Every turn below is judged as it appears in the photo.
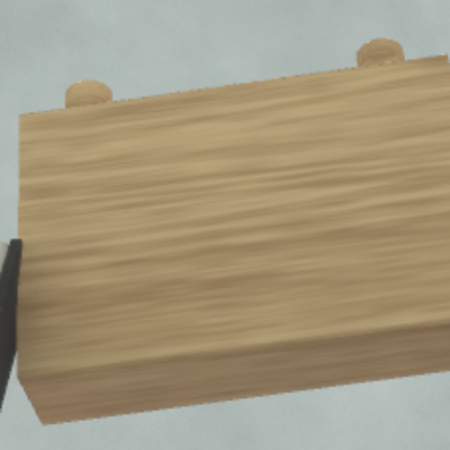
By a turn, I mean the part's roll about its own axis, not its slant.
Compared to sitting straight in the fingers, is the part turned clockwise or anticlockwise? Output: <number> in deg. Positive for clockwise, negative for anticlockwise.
-7
